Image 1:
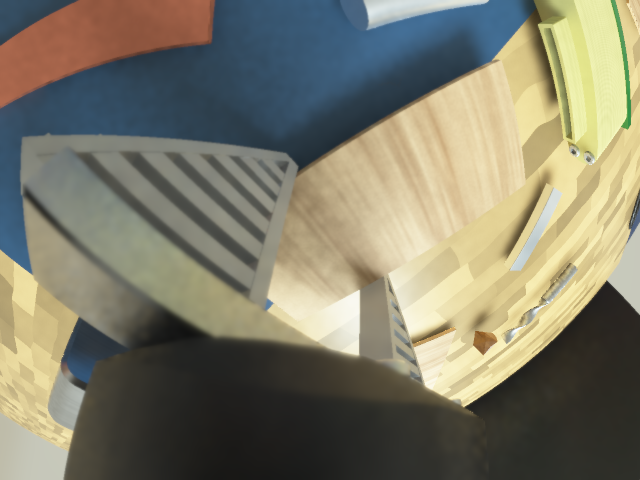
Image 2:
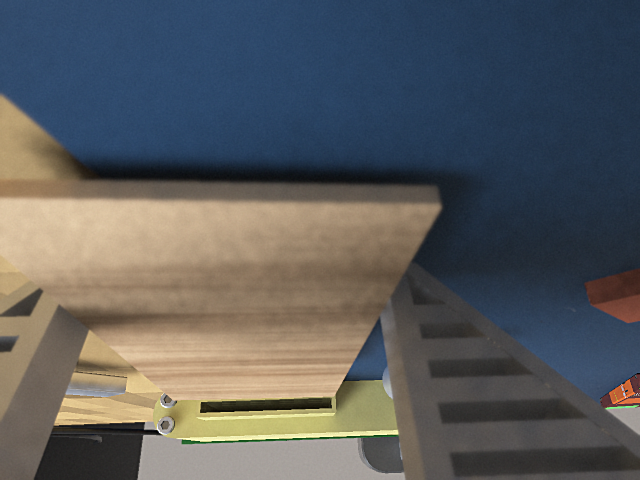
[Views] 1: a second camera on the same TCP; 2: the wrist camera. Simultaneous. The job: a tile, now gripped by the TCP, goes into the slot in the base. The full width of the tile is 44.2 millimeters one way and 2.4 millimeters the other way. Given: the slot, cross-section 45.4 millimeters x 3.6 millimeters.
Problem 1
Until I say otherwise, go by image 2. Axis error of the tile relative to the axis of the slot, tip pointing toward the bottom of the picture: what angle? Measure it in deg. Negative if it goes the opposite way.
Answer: 4

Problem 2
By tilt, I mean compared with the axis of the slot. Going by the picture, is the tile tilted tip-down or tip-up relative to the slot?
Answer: tip-down

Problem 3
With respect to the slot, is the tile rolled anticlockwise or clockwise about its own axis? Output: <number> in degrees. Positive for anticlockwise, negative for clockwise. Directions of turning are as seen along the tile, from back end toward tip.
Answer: 0

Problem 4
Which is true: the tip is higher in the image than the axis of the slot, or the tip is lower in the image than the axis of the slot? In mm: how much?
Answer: 0.2 mm lower
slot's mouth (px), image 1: [562, 87]
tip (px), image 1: [516, 127]
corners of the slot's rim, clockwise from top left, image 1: [542, 28], [550, 28], [572, 140], [565, 137]
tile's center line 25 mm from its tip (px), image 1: [458, 163]
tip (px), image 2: [255, 394]
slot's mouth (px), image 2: [266, 405]
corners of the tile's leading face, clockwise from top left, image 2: [174, 391], [333, 387], [333, 396], [173, 400]
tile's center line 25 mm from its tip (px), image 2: [249, 373]
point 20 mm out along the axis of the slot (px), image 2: [259, 398]
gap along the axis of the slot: 32.8 mm
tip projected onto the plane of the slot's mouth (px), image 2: [266, 405]
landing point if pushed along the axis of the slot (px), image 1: [562, 87]

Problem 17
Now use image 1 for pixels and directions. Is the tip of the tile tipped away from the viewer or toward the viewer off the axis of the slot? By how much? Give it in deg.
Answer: 0°
